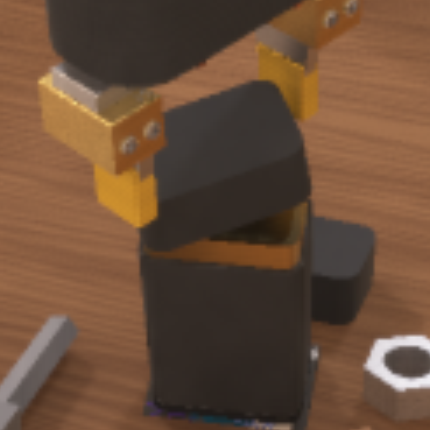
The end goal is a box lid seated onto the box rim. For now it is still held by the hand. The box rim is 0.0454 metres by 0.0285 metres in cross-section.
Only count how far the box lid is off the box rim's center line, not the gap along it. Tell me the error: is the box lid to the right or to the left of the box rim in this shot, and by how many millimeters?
To the left, 2 millimeters

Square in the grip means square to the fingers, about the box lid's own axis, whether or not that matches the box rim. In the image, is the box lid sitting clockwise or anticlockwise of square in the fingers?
clockwise

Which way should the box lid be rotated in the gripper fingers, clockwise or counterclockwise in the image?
Counterclockwise

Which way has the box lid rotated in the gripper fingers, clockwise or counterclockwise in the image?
Clockwise

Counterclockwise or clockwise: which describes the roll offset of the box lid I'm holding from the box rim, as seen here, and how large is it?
Counterclockwise, 26°.

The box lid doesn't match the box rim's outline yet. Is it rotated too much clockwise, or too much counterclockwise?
It's rotated too much counterclockwise.

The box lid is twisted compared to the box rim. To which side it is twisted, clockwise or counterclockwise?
Counterclockwise

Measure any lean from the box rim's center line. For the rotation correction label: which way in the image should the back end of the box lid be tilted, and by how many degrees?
Right, 8°

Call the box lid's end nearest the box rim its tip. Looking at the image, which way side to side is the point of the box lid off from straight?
Right

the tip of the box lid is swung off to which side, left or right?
right
